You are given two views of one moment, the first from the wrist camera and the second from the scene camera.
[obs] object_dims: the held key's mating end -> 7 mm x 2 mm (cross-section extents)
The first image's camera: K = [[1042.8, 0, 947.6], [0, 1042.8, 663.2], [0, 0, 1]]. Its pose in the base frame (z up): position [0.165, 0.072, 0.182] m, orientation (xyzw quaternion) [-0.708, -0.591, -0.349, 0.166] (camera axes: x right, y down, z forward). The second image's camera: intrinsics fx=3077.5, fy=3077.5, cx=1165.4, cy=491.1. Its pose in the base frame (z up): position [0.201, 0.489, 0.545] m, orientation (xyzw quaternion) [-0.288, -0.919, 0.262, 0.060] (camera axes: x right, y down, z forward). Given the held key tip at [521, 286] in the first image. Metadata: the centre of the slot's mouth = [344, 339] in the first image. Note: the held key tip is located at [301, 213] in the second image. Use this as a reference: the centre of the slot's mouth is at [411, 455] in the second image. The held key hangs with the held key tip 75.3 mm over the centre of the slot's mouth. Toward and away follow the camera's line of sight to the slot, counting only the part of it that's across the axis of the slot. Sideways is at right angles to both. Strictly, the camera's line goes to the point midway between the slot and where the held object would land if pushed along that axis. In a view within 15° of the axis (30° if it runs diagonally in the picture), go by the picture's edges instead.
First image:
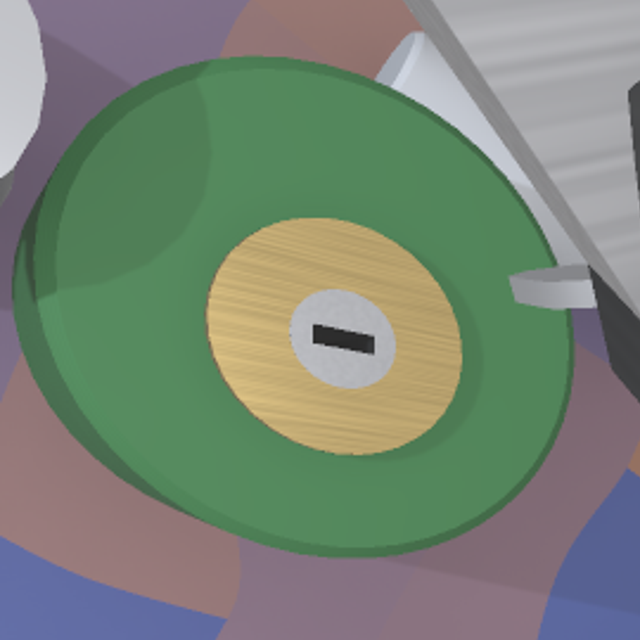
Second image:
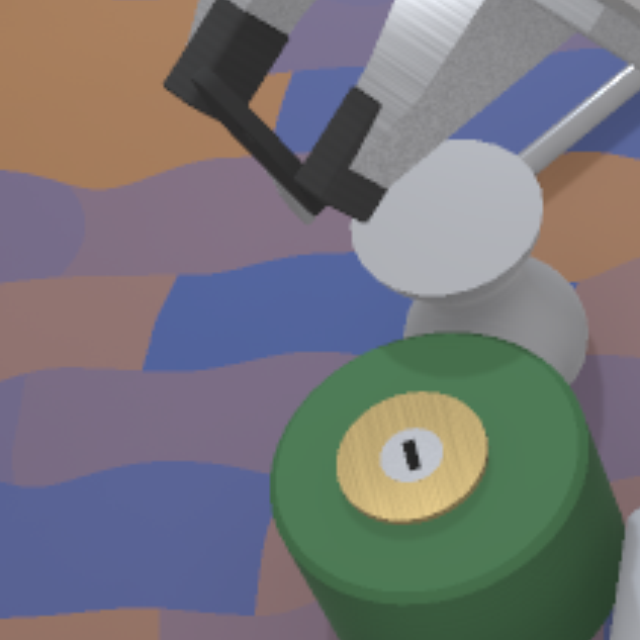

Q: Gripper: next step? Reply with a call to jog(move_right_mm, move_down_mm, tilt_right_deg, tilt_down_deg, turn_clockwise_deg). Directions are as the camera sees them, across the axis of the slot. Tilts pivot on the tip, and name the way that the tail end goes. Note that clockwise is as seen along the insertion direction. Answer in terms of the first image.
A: jog(6.2, 1.0, -22, -2, 27)
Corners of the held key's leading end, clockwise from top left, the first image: [508, 276], [526, 270], [533, 296], [515, 301]
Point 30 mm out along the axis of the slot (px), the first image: [417, 329]
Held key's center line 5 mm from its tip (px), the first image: [568, 286]
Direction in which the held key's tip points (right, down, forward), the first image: [-0.91, -0.14, 0.39]
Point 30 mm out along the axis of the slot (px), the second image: [373, 374]
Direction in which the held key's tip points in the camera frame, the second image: [-0.11, 0.19, 0.98]
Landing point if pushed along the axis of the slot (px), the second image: [404, 431]
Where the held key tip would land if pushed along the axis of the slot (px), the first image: [291, 329]

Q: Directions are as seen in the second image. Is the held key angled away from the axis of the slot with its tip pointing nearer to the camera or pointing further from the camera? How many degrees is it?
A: 22 deg further

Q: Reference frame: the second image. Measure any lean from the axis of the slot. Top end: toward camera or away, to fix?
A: away
